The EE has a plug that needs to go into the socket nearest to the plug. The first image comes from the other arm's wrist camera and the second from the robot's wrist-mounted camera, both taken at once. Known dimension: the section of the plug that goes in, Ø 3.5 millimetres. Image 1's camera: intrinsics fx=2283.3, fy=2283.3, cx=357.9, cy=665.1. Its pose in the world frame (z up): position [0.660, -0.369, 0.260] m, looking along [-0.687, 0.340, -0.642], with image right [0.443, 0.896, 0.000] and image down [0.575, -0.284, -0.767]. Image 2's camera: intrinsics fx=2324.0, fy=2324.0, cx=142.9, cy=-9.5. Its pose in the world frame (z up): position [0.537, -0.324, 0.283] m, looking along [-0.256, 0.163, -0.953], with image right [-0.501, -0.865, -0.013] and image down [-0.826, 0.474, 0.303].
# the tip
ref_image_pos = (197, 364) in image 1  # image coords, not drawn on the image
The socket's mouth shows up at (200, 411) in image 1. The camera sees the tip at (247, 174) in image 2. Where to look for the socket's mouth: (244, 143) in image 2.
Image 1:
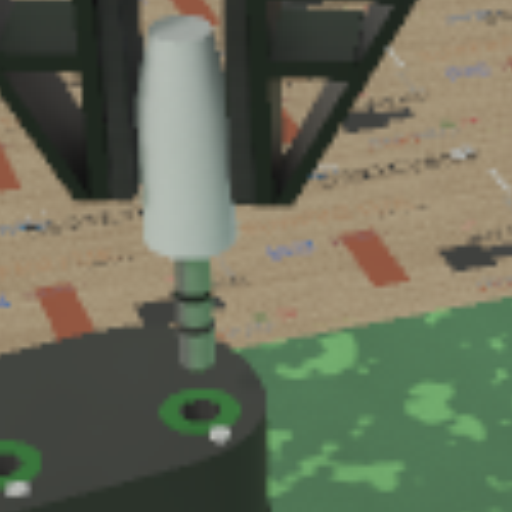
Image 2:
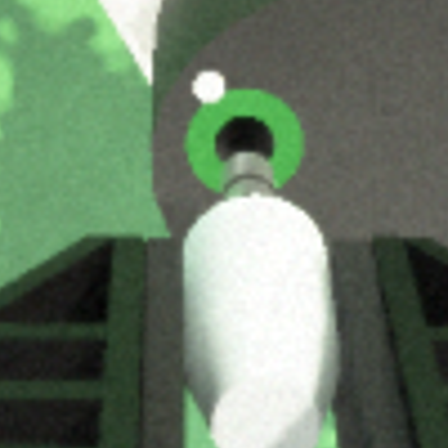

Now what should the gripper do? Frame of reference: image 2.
It's lined up and straight, so push it straight in.
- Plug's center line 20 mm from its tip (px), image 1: (187, 177)
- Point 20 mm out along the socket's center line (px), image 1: (190, 230)
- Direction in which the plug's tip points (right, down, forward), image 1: [0.00, 0.77, 0.64]
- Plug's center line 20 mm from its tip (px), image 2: (257, 305)
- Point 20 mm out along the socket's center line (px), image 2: (254, 266)
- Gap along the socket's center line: 5.4 mm
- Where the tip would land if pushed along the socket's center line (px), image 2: (244, 143)
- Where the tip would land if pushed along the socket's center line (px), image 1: (200, 411)

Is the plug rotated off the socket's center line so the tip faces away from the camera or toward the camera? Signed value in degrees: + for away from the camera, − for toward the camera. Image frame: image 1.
0
